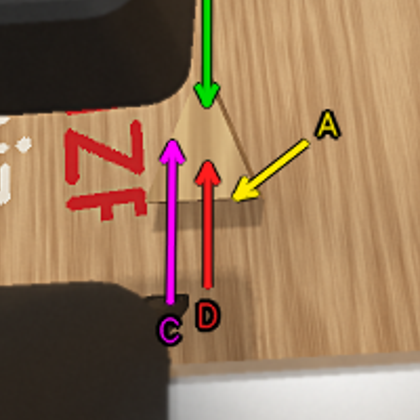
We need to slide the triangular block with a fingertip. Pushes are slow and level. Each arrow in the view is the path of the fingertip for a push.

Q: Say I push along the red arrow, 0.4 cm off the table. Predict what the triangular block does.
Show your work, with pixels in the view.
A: The push goes from [207, 285] to [207, 165].
In the view, it goes mostly up.
The center of mass is at [206, 155].
The push's line passes through the center of mass.
Pushing up, through the center of mass, slides it with almost no turn.
Answer: It slides along with almost no turn.
